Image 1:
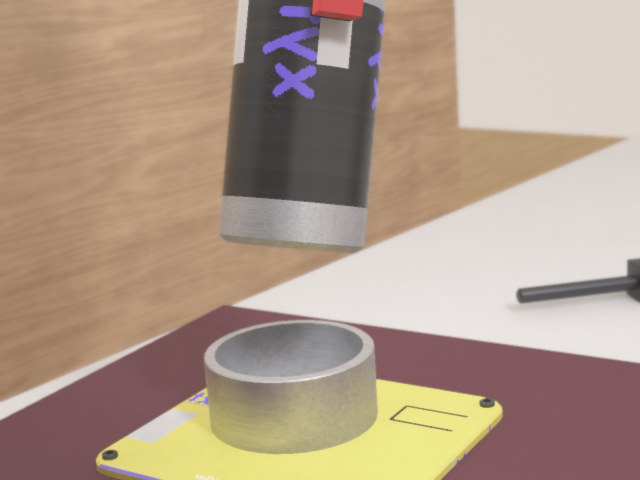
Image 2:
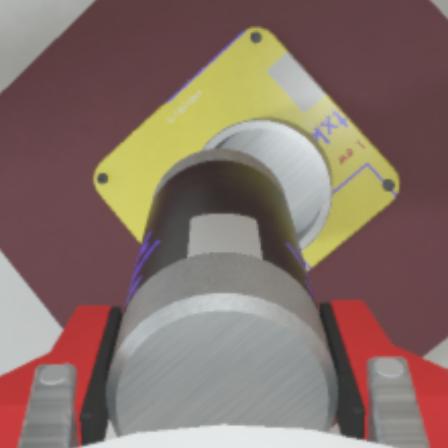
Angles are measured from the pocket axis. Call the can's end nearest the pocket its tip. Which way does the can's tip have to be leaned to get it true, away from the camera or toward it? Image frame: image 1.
Away

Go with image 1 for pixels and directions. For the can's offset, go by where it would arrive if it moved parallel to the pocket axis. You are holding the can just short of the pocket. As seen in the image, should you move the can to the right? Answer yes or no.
No

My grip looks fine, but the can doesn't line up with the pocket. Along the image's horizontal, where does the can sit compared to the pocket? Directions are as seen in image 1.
To the right of it.

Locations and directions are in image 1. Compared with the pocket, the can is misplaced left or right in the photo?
Right

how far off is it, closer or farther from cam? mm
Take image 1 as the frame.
closer, 7.2 mm

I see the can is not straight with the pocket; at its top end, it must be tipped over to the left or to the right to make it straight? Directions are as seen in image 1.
It must be tipped to the left.

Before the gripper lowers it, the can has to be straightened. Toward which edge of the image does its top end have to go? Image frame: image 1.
Left
